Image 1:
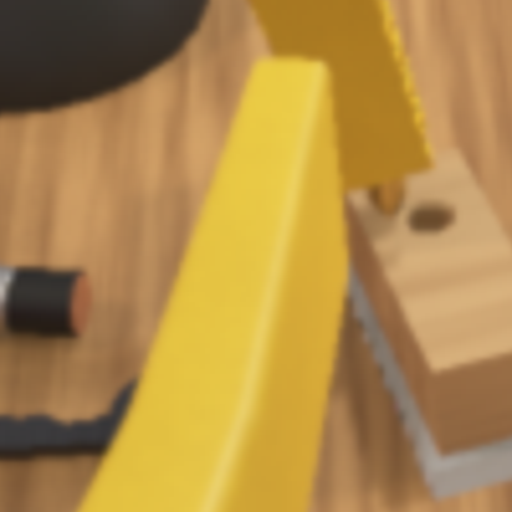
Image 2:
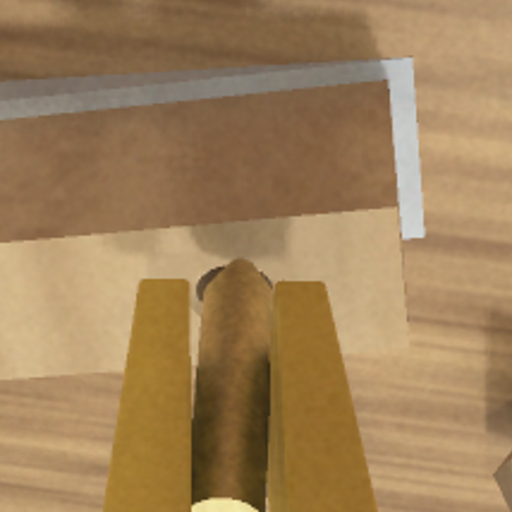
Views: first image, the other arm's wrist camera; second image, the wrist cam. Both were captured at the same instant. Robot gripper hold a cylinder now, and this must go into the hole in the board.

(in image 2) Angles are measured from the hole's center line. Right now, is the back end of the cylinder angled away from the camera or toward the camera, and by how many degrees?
Toward the camera, 5 degrees
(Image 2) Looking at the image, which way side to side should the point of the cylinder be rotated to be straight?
Left
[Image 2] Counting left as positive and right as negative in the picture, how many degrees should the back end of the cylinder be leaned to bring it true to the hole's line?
-2°
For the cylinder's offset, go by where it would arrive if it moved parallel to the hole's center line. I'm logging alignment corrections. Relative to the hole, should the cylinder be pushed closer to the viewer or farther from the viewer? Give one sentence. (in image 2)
It should be pushed farther from the viewer.
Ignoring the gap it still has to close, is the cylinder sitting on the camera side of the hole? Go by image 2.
Yes
